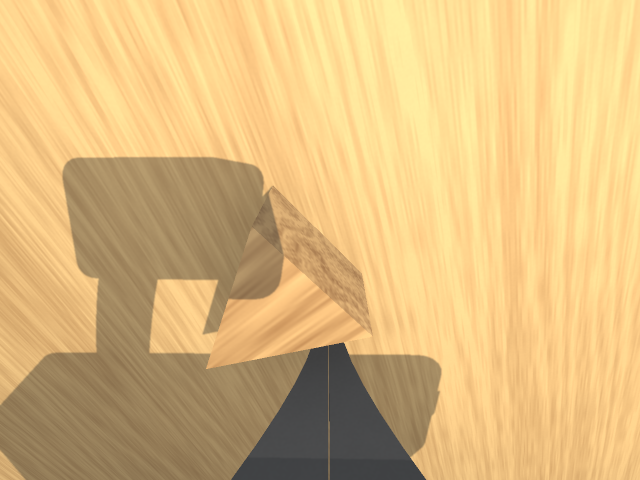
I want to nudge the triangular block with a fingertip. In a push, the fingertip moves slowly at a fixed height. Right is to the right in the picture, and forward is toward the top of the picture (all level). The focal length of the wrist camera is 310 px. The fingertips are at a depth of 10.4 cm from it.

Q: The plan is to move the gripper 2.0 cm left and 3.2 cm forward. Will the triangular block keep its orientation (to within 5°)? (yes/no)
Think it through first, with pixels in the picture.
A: The push goes from [328, 342] to [261, 260].
In the picture, it goes mostly up.
The center of mass is at [283, 283]. Projected to the push's height, it's at [286, 268].
The push's line passes left of the center of mass.
Pushing up, left of the center of mass, turns it clockwise.
Answer: no

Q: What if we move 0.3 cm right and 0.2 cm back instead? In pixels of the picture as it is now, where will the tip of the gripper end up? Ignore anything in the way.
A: [338, 347]

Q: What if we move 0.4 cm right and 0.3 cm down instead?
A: [339, 335]

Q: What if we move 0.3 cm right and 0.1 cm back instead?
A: [336, 344]
